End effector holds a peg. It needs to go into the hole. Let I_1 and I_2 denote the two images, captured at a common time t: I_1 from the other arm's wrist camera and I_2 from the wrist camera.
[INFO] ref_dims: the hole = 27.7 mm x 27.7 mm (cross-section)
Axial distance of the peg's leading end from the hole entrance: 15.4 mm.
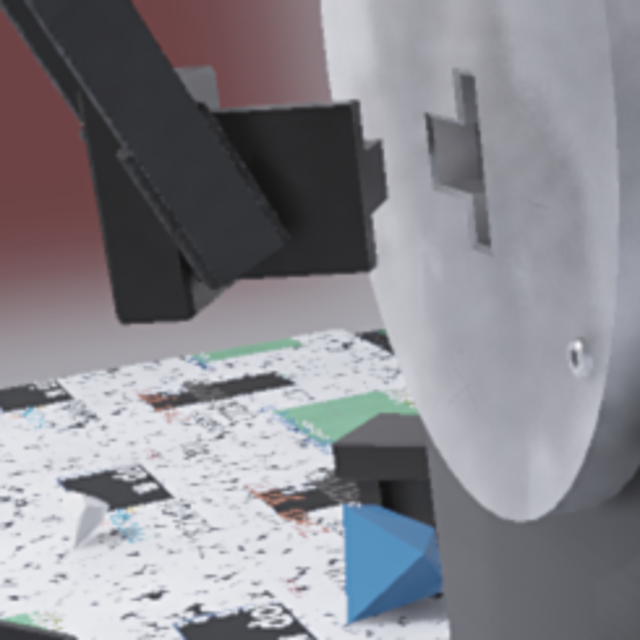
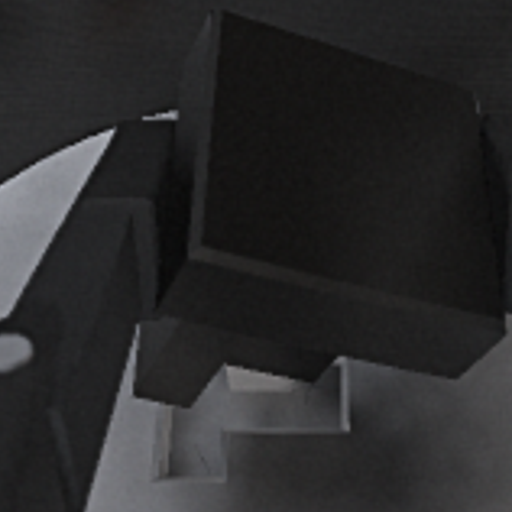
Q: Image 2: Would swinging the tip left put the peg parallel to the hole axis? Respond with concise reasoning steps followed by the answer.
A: Tip at (229, 334)
30 mm back along its center line: (313, 218)
If it were straight, that would be at (207, 202)
The difference has a component of 102.6 px right
At about 8.23 px/mm, that's 102.6 / 8.23 = 12.5 mm
Its rear end leans asin(12.5 / 30) = 25° that way, so its tip points left
=> no
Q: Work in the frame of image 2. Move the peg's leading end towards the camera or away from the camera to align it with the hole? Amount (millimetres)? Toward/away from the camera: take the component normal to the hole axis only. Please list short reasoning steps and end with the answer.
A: Image 2: tip at (229, 334), hole at (252, 394)
Image 1: tip at (373, 179), hole at (454, 158)
Let g be the gap along the axis, d the offset away from image 2's camera, and s the offset to the right in image 2
s ≈ -2.0 mm
In image 2 it looks 9.0 mm out along the axis: 0.48 g + 0.87 d + 0.01 s = 9.0
In image 1 it looks 14.1 mm out along the axis: 0.95 g - 0.02 d + 0.31 s = 14.1
Solving: g = 15.5 mm, d = 1.8 mm
=> 1.8 mm towards
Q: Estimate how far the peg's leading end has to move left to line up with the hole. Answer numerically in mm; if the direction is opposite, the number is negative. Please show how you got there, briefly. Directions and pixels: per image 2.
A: Tip at (229, 334), hole at (252, 394)
Gap along the axis ≈ 15.4 mm
Pushed straight in, it lands at (238, 386)
Its miss has a component of 12.7 px left
Scale that way ≈ 6.45 px/mm
Offset = 12.7 / 6.45 = 2.0 mm
=> -2.0
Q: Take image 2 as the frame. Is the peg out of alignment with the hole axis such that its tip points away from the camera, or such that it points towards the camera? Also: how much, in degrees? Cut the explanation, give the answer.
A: 6° away
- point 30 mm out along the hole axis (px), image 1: (285, 180)
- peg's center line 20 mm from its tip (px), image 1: (257, 186)
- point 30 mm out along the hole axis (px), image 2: (235, 284)
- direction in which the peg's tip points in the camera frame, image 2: [-0.41, 0.61, 0.68]
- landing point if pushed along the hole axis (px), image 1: (459, 167)
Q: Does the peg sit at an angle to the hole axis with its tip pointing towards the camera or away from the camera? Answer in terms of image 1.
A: towards
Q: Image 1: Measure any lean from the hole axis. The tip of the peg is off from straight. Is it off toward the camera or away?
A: toward
